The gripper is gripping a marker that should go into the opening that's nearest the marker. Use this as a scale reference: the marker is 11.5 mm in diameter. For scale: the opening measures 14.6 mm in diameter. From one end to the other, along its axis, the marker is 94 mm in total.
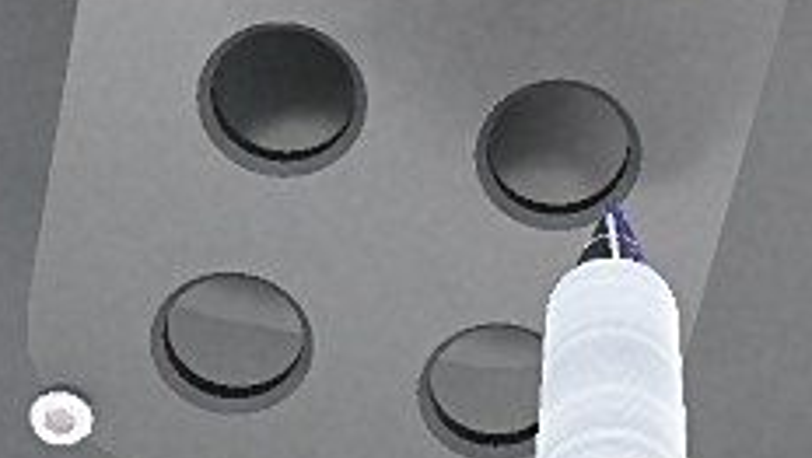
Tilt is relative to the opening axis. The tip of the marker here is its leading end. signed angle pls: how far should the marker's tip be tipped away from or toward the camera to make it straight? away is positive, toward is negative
-4°
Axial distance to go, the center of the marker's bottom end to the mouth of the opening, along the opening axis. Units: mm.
4.2 mm
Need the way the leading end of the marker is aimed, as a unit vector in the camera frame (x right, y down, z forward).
[0.01, -0.27, 0.96]
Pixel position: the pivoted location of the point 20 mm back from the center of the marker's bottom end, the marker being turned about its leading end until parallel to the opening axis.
[623, 303]
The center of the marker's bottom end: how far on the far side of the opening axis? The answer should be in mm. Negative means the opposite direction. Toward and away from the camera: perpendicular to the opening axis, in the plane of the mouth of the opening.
3.9
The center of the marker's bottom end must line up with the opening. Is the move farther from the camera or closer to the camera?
Closer
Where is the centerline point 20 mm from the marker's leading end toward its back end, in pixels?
[612, 290]
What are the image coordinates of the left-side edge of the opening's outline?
[486, 162]
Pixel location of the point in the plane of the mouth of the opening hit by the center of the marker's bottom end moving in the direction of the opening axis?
[610, 186]
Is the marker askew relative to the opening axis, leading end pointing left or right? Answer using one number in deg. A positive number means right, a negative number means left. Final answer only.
3
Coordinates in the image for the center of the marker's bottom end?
[612, 204]
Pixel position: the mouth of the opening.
[558, 156]
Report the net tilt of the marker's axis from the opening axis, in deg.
5
